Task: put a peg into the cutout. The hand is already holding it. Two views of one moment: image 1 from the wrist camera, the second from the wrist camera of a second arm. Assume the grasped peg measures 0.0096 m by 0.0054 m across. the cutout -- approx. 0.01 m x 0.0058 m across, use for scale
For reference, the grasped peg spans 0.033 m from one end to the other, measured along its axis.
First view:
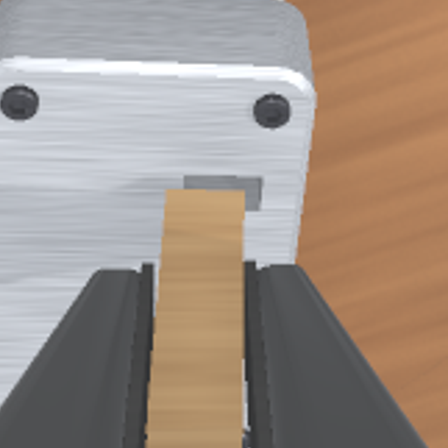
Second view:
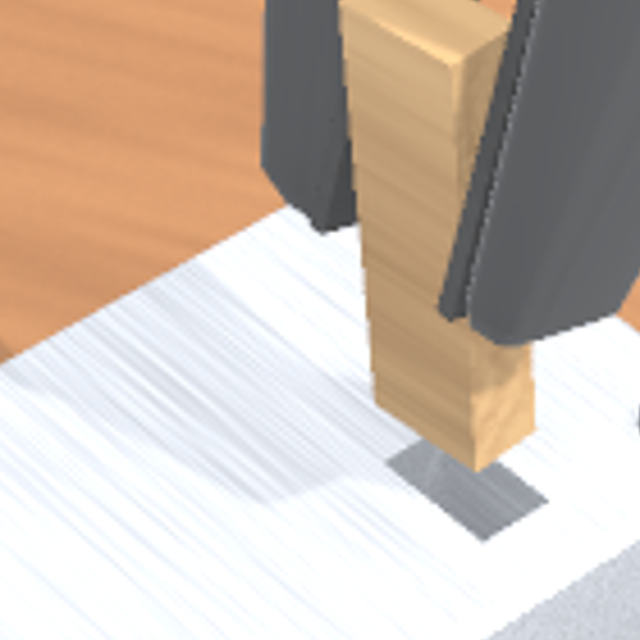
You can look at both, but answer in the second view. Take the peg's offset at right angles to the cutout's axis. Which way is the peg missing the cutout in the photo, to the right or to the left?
It's missing it to the left.

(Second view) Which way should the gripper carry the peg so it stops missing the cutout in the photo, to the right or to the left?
It should carry it to the right.

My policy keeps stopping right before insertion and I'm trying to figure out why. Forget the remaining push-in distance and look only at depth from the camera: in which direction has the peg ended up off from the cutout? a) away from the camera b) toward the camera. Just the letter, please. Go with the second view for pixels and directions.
a

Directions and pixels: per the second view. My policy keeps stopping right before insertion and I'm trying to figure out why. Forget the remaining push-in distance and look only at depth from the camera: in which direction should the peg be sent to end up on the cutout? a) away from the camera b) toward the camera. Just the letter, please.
b

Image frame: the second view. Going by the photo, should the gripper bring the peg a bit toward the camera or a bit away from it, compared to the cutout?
A bit toward the camera, 2.4 mm.

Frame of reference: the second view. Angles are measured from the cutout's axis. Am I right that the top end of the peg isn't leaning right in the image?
Yes

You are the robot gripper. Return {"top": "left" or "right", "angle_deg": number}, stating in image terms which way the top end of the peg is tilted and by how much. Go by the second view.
{"top": "left", "angle_deg": 2}

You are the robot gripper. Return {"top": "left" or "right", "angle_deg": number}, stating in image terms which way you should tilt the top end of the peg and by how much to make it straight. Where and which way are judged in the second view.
{"top": "right", "angle_deg": 2}
